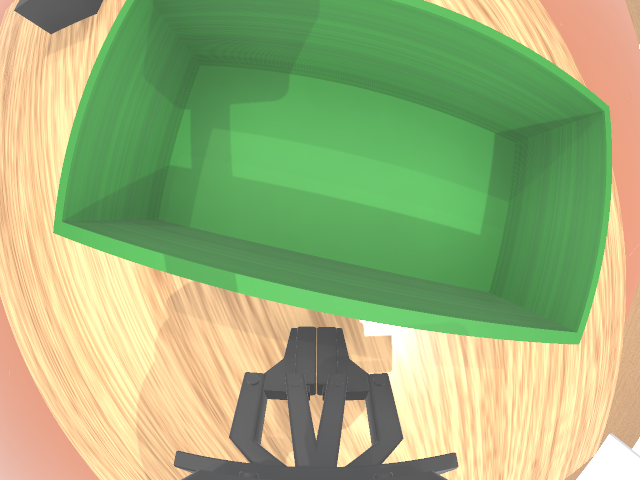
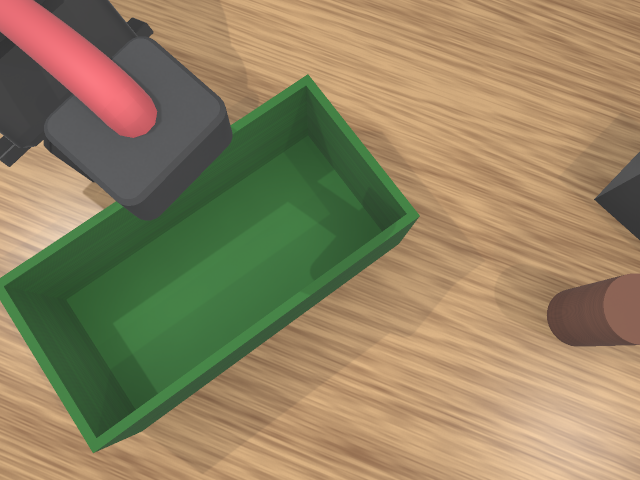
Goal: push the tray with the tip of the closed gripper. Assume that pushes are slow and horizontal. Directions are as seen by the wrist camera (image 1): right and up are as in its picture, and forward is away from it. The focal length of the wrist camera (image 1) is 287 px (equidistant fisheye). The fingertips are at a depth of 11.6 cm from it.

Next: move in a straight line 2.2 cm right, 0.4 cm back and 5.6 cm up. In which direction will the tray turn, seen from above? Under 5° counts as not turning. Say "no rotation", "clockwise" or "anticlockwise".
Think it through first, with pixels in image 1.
The push goes from (316, 334) to (372, 199).
In image 1, it goes mostly up.
The center of mass is at (356, 159). Projected to the push's height, it's at (349, 168).
The push's line passes right of the center of mass.
Pushing up, right of the center of mass, turns it counterclockwise.
Answer: anticlockwise

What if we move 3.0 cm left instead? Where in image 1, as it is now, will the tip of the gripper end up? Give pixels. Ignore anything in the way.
(246, 332)
